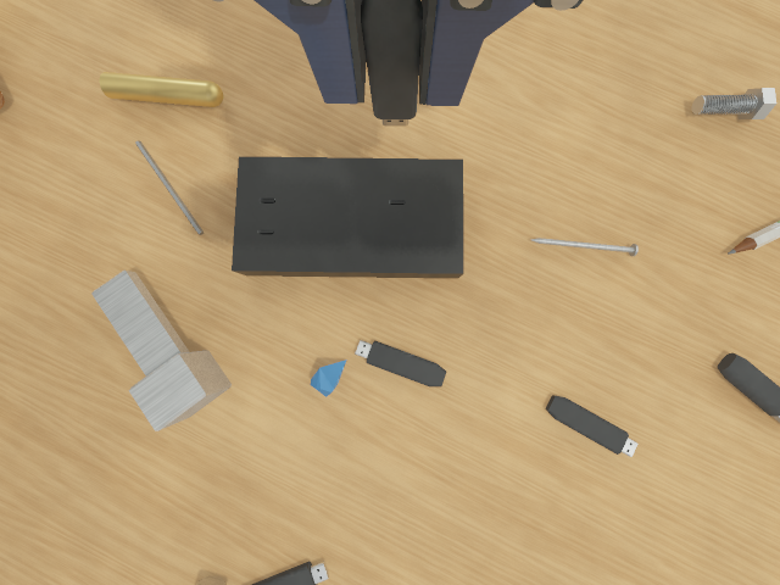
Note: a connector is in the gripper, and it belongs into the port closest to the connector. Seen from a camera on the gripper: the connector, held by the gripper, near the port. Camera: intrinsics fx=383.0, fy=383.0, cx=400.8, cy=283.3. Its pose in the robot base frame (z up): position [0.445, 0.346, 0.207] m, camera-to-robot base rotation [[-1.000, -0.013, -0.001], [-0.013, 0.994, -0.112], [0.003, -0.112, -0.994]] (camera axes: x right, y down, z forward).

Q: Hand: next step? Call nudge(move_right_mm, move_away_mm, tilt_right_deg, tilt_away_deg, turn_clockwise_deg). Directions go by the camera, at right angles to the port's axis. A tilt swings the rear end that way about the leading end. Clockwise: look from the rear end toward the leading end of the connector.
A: nudge(-0.1, 0.0, 0, 0, 0)

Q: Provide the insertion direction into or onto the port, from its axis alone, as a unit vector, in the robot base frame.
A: [0.00, 0.00, -1.00]

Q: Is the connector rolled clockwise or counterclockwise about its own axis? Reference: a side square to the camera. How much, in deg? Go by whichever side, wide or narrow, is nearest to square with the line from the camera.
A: 3 degrees clockwise

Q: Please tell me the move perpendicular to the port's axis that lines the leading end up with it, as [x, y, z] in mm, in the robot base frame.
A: [0.1, 0.0, 0.0]

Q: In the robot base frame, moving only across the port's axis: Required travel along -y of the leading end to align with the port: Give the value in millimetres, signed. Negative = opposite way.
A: 0

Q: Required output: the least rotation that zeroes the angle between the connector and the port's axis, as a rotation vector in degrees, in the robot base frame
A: [0, 0, 0]

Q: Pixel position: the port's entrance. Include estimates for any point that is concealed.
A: (397,202)

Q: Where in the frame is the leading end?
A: (395,122)

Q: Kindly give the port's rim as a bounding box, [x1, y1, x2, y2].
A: [388, 199, 405, 205]

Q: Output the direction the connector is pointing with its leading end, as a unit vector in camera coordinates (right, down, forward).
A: [0.00, 0.11, 0.99]

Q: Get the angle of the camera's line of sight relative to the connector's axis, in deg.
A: 29

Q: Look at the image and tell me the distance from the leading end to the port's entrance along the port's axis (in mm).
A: 76

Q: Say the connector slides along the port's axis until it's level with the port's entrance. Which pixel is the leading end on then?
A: (397,202)
